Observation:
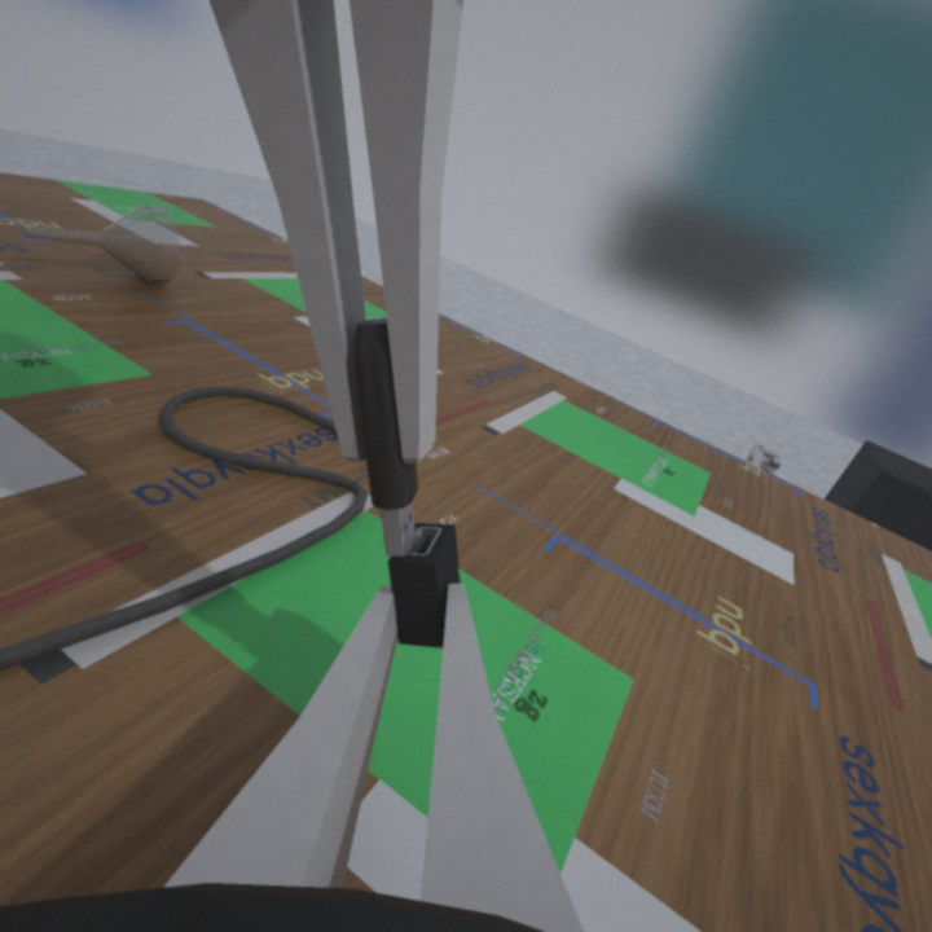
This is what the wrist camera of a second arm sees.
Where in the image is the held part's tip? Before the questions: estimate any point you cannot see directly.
(401, 544)
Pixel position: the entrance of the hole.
(423, 540)
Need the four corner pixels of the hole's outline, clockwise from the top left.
(420, 527), (440, 528), (425, 554), (404, 553)
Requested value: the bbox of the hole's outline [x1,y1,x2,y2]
[404, 527, 440, 554]
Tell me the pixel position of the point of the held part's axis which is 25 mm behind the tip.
(389, 442)
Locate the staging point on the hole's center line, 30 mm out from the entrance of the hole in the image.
(410, 419)
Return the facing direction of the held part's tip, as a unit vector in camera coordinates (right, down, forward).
[0.06, 0.94, 0.34]
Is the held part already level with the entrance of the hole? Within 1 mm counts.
Yes
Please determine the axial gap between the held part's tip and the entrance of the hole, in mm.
0.3
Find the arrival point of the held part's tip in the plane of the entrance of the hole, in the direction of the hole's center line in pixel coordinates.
(401, 545)
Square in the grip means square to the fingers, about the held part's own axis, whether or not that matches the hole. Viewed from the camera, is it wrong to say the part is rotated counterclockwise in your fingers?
No
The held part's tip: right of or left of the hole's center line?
Left
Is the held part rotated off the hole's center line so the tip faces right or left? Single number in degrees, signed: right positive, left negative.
-1
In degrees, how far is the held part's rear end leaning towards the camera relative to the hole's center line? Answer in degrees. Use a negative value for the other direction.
-1
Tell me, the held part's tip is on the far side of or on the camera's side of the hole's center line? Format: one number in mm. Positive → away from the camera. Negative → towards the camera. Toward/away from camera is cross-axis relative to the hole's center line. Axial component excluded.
-0.9
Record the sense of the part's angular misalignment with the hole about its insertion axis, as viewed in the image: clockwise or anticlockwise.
anticlockwise
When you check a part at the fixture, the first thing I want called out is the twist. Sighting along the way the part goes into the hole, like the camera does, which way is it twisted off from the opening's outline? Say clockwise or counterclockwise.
counterclockwise
